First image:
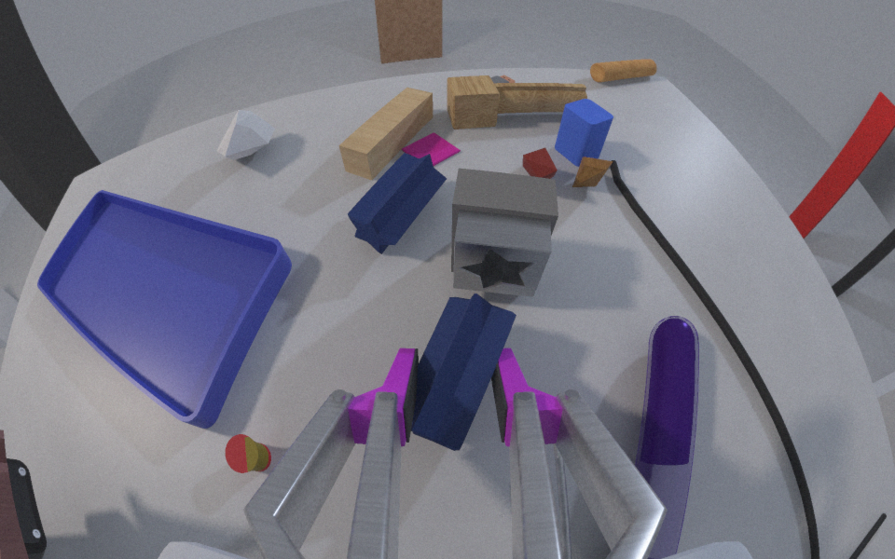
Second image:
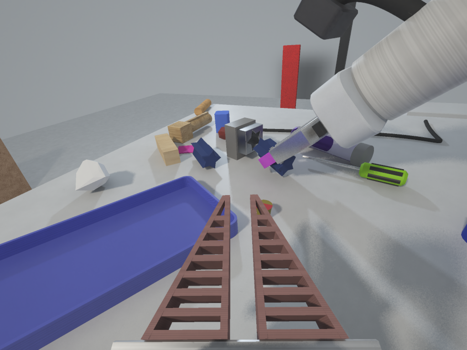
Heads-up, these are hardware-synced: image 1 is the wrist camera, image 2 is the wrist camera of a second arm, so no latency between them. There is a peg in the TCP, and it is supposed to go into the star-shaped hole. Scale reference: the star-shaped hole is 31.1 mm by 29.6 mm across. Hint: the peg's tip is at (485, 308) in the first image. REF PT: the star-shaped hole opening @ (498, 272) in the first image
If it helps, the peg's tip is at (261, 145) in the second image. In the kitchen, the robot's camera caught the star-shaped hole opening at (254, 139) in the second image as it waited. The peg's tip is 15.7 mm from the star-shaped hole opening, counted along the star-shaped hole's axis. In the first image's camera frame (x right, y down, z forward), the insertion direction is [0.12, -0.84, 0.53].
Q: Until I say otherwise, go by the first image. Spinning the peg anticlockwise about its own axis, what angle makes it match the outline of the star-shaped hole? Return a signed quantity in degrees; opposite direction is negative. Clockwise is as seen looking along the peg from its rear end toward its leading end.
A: -1
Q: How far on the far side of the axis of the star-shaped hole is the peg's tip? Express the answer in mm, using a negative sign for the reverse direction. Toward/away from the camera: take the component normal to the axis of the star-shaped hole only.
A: 3.8
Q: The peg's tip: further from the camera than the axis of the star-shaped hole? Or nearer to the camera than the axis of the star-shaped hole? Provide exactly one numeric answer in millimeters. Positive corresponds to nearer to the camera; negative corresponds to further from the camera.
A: -3.8
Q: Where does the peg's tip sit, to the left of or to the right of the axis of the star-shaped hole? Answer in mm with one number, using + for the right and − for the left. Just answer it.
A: -3.9
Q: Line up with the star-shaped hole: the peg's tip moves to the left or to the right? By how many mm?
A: 3.9 mm right
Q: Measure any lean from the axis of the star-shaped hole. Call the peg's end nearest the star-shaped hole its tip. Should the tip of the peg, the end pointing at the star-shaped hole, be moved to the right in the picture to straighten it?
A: No
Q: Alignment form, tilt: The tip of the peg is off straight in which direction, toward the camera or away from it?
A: The tip is off straight by 7° toward the camera.
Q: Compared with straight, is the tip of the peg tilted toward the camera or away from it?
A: The tip is tilted 7° toward the camera.
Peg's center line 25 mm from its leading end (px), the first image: (461, 363)
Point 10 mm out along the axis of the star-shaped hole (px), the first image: (496, 292)
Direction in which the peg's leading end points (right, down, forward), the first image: [0.40, -0.84, 0.37]
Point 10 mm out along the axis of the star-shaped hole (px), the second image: (260, 141)
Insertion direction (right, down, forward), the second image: [-0.71, -0.32, 0.63]
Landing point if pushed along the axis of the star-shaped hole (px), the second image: (253, 142)
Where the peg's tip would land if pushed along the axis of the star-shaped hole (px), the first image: (488, 276)
